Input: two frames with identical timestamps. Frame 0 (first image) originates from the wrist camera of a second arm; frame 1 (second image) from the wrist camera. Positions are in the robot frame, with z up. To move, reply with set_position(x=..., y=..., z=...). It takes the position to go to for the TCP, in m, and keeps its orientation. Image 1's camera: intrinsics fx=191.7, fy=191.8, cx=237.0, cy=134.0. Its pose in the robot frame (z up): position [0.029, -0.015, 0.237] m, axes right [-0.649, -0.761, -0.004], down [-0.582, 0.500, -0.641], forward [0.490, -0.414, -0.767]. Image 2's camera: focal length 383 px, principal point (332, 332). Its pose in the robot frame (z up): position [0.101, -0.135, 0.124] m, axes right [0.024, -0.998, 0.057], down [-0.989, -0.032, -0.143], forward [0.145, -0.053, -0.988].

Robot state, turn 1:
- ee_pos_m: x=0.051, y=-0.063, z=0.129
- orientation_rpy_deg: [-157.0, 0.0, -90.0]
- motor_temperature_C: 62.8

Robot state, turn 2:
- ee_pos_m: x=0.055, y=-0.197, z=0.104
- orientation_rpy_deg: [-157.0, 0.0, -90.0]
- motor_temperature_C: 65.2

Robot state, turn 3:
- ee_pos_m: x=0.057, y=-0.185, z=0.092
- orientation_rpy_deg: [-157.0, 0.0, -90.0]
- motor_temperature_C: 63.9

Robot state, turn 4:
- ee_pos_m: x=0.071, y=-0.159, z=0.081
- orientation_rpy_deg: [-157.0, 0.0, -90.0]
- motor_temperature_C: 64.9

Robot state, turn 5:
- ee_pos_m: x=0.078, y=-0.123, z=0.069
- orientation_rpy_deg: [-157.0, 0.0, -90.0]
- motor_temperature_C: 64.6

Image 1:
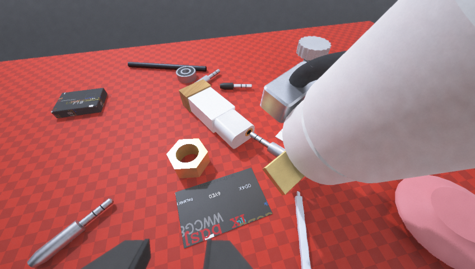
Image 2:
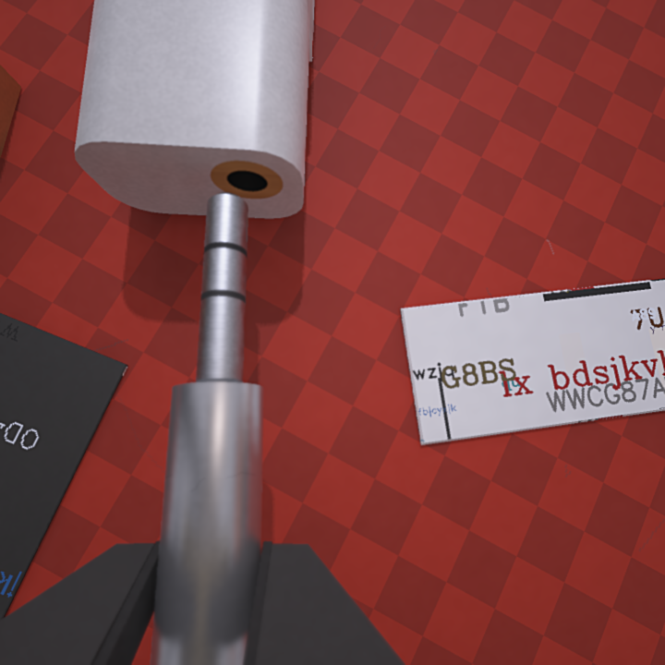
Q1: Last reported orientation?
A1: [-157.0, 0.0, -90.0]
